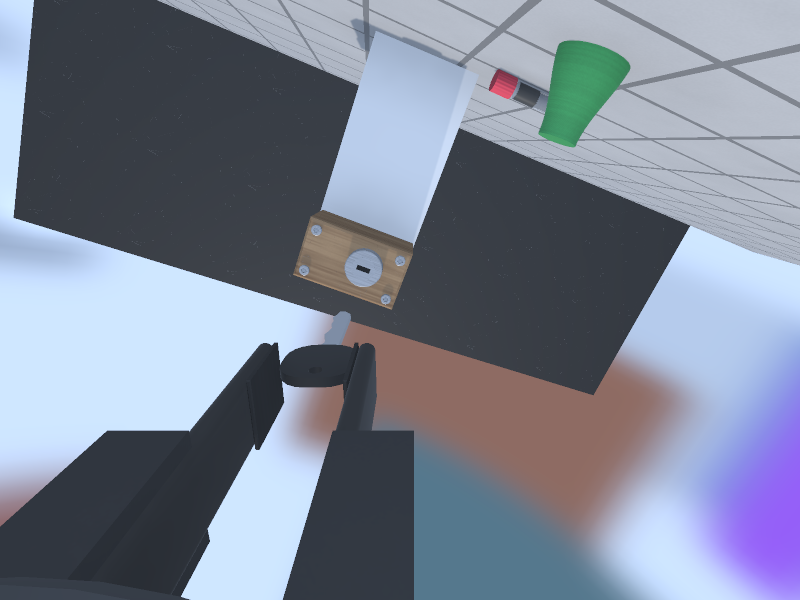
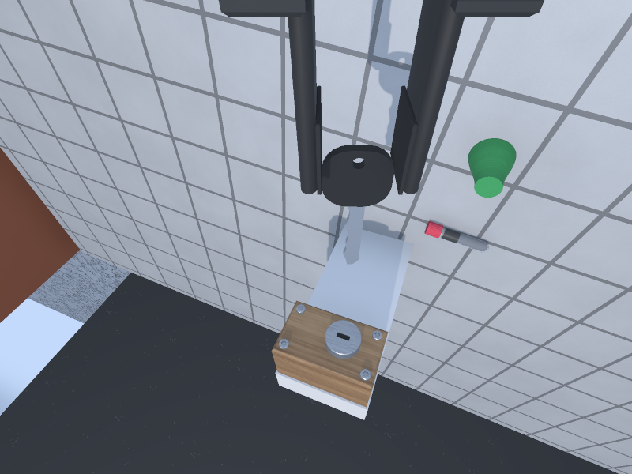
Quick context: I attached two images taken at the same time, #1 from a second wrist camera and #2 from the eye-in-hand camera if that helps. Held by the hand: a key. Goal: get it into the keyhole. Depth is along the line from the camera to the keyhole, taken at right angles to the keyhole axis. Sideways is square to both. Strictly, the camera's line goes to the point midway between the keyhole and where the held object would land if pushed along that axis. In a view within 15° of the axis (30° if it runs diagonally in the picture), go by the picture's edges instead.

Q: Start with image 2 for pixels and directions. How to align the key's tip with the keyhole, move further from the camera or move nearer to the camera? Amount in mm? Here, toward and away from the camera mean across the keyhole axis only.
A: 0.6 mm further
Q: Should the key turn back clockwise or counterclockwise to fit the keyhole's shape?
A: clockwise
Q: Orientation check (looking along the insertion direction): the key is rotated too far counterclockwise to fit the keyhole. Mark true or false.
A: True
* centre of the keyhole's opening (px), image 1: (363, 269)
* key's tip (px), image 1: (343, 314)
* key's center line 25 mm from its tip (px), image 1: (331, 339)
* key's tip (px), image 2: (349, 262)
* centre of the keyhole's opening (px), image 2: (343, 336)
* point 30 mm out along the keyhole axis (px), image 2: (345, 310)
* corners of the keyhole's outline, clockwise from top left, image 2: (337, 332), (350, 336), (348, 341), (336, 336)
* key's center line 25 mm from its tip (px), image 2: (353, 219)
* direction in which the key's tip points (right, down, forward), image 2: [0.00, 0.65, 0.76]
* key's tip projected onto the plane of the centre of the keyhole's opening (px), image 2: (342, 337)
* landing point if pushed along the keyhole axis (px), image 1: (362, 270)
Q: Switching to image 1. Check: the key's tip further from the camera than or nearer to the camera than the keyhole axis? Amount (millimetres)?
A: 0.6 mm further
